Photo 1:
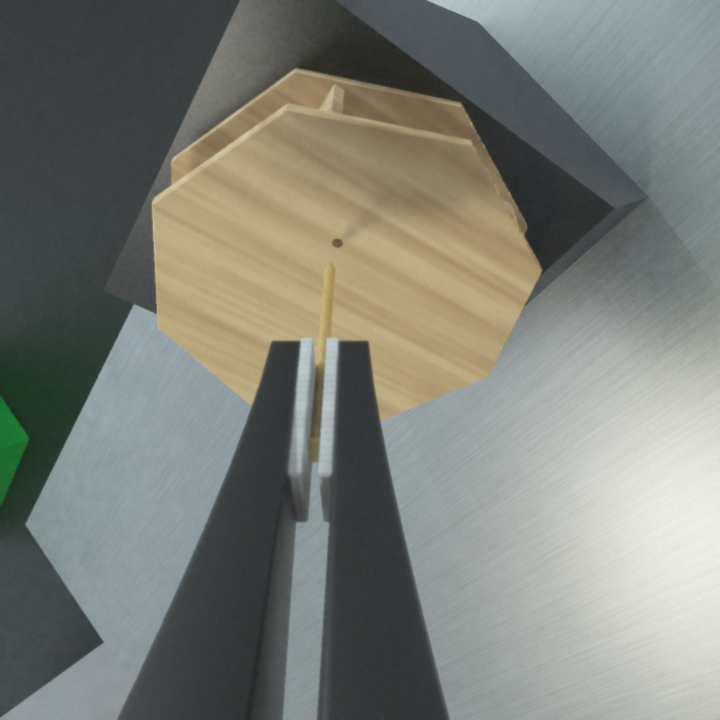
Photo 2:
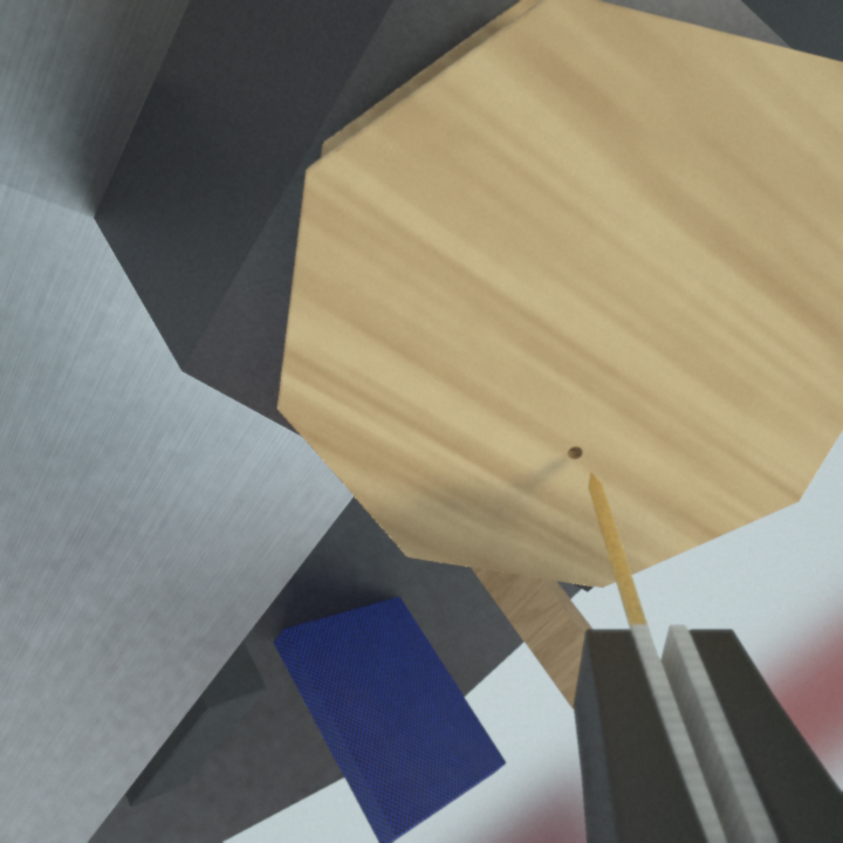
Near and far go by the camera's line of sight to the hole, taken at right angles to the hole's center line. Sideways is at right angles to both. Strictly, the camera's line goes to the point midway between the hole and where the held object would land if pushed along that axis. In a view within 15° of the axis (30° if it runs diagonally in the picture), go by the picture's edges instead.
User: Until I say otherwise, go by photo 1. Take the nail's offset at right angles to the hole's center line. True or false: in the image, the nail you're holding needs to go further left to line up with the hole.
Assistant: False
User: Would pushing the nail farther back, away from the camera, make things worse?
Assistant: Yes
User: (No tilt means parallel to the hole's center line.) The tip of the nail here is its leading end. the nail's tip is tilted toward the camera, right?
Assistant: no
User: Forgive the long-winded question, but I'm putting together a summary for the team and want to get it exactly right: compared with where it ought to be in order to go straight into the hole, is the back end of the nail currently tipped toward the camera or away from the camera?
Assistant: Toward
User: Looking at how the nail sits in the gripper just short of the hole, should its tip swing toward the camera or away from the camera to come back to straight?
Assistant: Its tip should swing 4° toward the camera.
